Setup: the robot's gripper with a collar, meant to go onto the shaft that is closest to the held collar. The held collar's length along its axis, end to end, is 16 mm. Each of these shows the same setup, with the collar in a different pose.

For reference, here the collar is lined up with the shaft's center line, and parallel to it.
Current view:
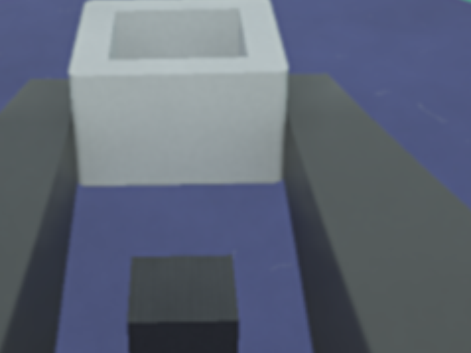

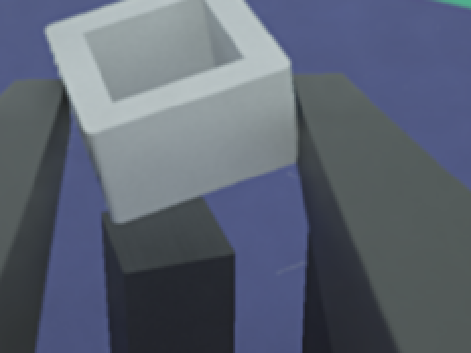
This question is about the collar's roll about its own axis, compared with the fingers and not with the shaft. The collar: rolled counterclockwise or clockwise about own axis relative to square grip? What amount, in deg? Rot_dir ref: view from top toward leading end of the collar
17 deg counterclockwise

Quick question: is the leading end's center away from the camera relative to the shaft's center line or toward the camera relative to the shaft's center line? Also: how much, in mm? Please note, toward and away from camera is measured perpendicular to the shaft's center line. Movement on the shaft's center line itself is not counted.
1 mm away

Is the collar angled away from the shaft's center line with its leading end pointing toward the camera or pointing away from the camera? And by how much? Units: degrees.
12 deg away

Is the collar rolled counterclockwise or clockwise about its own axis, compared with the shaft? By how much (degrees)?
1 deg counterclockwise

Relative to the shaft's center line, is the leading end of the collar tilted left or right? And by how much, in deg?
9 deg right

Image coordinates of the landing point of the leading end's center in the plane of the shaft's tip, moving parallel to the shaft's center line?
(181, 227)

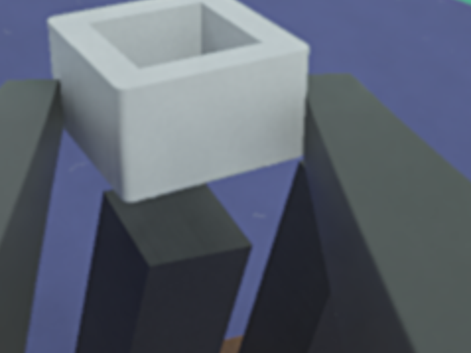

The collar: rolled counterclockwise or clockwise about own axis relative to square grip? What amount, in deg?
26 deg counterclockwise

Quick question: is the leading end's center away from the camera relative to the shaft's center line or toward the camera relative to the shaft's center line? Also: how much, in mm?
4 mm away

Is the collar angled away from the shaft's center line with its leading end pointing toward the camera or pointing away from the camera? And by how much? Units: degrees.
5 deg toward

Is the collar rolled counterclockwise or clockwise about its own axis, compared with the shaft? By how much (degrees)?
1 deg clockwise

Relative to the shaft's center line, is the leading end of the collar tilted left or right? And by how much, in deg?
12 deg right

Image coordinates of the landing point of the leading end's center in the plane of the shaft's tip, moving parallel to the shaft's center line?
(161, 198)

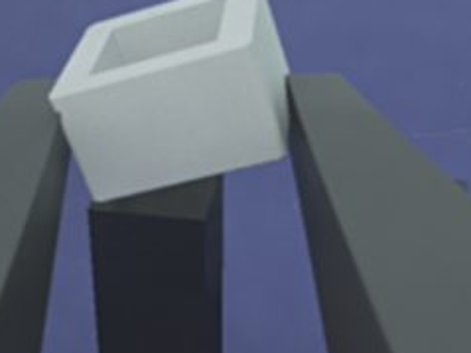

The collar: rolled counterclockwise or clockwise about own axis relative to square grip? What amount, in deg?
8 deg clockwise

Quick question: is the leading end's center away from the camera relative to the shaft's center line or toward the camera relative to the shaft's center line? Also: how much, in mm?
1 mm away

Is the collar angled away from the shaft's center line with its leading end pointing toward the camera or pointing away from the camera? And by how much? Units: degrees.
3 deg toward

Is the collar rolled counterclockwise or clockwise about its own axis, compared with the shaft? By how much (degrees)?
5 deg counterclockwise

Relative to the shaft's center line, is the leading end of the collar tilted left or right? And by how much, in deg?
18 deg right

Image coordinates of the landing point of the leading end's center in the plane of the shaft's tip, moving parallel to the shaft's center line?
(198, 179)

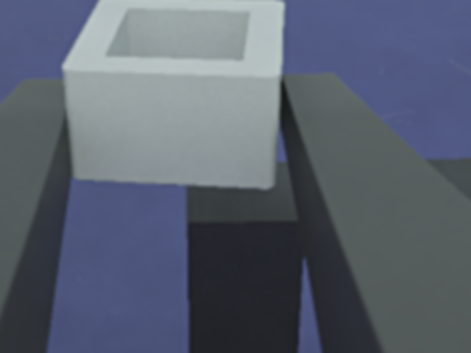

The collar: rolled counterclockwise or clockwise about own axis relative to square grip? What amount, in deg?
7 deg clockwise

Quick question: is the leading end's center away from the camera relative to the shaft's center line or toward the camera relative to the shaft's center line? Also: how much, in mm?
1 mm toward

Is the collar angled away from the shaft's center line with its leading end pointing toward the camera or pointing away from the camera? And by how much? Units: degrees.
0 deg

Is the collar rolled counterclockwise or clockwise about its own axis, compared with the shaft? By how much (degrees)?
7 deg clockwise

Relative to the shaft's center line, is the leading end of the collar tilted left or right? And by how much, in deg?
0 deg

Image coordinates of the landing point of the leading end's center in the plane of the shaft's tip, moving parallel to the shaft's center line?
(184, 194)

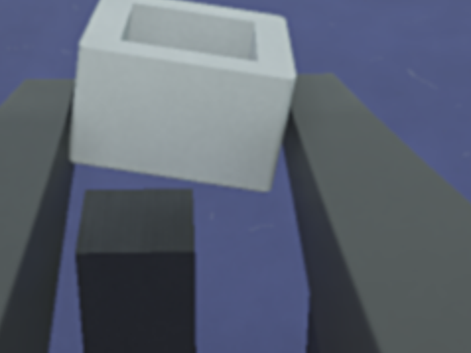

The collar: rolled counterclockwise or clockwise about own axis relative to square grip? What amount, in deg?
3 deg clockwise

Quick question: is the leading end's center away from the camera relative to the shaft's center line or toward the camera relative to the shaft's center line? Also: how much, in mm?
3 mm away

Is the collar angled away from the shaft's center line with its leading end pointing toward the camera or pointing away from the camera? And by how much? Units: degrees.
4 deg toward

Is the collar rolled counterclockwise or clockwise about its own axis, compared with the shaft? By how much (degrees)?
4 deg clockwise

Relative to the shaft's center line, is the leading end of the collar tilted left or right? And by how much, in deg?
9 deg left

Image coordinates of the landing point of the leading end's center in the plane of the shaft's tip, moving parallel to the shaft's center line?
(176, 206)
